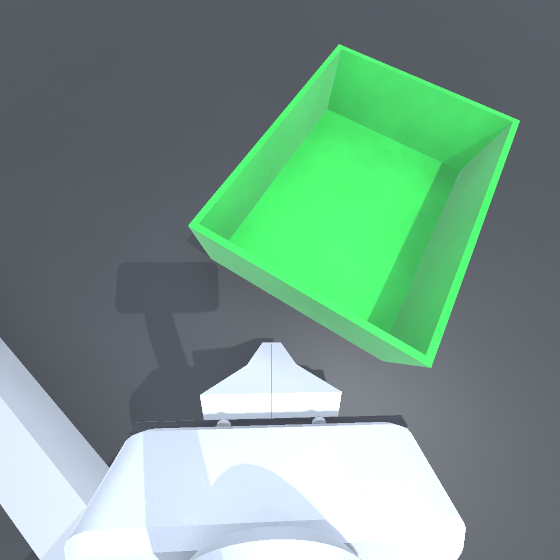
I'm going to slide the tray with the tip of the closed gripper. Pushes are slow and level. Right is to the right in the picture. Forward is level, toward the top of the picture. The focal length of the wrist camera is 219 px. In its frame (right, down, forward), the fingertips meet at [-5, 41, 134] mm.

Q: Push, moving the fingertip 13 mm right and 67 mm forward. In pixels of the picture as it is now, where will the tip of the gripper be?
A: [291, 248]

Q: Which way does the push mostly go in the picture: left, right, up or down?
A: up

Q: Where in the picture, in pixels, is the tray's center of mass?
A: [355, 199]

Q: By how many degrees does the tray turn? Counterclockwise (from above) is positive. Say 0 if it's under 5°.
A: -9
